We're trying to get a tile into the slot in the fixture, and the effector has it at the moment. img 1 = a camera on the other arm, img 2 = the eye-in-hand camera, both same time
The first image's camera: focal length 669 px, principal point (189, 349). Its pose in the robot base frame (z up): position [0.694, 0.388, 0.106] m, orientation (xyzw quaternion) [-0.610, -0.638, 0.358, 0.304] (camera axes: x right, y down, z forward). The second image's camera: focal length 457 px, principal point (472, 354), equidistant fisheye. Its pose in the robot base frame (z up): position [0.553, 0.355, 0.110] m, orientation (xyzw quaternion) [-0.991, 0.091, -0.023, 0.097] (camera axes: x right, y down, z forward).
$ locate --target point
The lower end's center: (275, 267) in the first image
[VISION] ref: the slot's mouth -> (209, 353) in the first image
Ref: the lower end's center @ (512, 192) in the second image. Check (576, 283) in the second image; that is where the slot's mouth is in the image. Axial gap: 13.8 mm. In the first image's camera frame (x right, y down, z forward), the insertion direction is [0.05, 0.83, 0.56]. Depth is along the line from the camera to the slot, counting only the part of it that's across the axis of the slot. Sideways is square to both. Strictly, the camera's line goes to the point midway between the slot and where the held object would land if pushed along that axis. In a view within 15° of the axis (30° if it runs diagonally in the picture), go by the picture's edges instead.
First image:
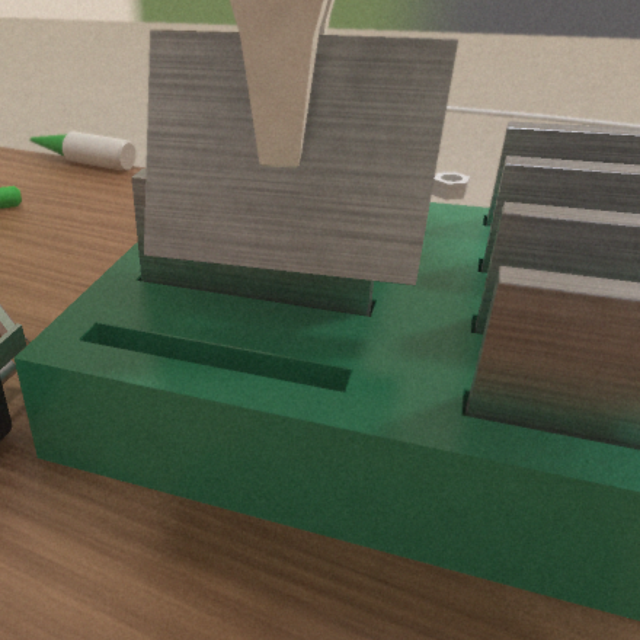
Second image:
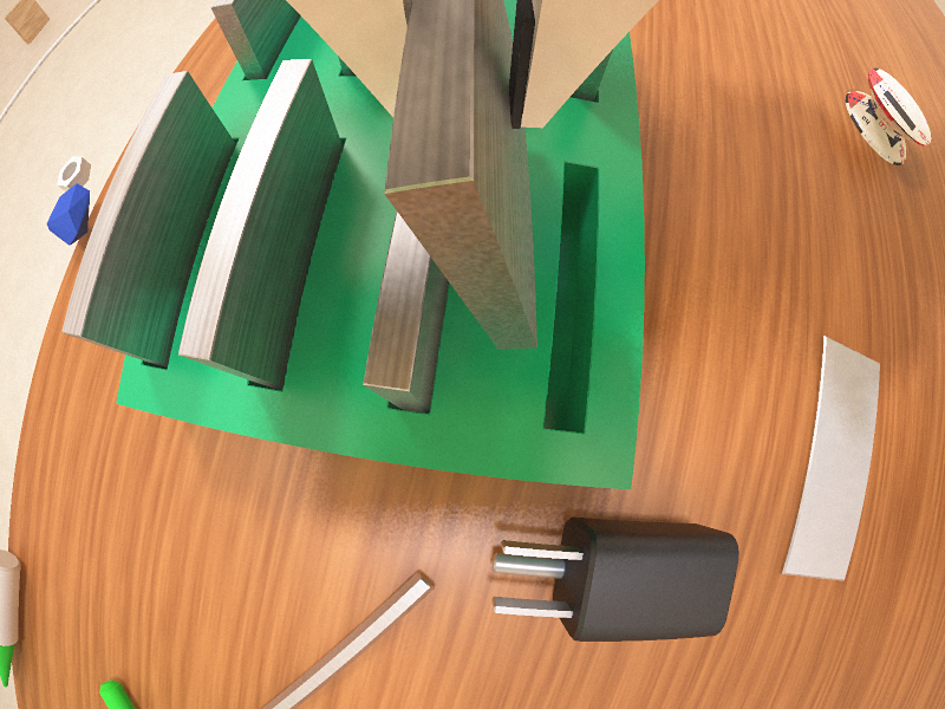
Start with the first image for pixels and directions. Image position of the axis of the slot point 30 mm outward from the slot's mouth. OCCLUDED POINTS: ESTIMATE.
(203, 216)
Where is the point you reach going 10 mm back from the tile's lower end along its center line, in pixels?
(280, 218)
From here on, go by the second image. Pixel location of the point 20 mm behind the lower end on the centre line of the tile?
(490, 115)
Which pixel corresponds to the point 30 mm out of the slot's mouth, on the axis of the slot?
(628, 208)
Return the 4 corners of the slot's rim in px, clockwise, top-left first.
(564, 161), (598, 167), (584, 432), (543, 428)
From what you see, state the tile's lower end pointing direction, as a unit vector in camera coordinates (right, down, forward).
[0.22, 0.22, 0.95]
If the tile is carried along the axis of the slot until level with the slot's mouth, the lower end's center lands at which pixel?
(505, 228)
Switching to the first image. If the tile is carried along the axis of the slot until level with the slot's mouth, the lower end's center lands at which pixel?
(273, 324)
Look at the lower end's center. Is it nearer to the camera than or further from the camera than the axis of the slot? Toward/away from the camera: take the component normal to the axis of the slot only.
Further
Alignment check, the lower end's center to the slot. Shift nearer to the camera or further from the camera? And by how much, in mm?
11.3 mm nearer
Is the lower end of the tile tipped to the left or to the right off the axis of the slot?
Left
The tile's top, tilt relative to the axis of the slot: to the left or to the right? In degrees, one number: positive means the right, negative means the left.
4.7
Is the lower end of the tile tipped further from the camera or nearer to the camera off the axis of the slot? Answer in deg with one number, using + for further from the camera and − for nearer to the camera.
-13.9
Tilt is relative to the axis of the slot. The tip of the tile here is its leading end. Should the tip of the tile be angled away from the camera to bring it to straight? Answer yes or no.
yes
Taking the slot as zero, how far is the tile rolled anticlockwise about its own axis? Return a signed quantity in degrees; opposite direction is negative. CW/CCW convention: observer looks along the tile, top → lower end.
7.4
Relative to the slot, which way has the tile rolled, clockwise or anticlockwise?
Anticlockwise
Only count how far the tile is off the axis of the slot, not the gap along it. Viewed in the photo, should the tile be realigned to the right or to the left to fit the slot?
Left
